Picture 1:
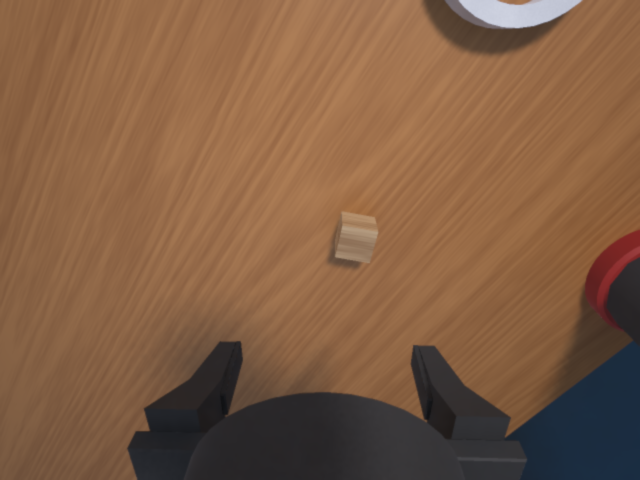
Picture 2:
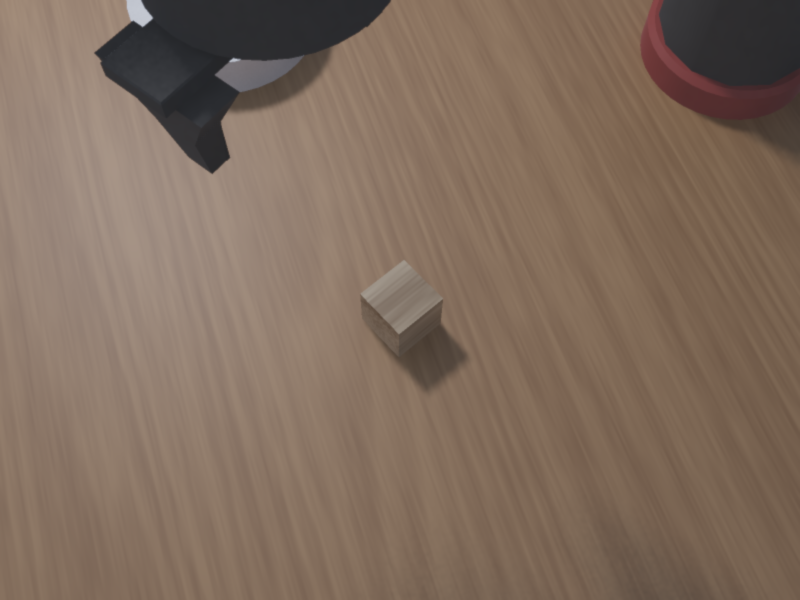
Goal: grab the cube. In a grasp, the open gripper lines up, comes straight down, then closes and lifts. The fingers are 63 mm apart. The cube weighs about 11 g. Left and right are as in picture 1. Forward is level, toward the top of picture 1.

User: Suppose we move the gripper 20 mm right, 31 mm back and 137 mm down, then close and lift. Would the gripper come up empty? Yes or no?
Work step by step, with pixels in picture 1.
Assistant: Open fingertips: (311, 250) and (400, 251)
Their height above the table: 31 mm
Way in: clear.
Between the pads: nothing. They close 5 mm short of it.
Answer: Yes

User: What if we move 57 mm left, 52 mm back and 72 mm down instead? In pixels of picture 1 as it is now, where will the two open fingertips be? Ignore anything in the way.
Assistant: (178, 331) and (283, 333)

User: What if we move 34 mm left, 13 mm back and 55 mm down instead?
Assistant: (200, 293) and (323, 296)
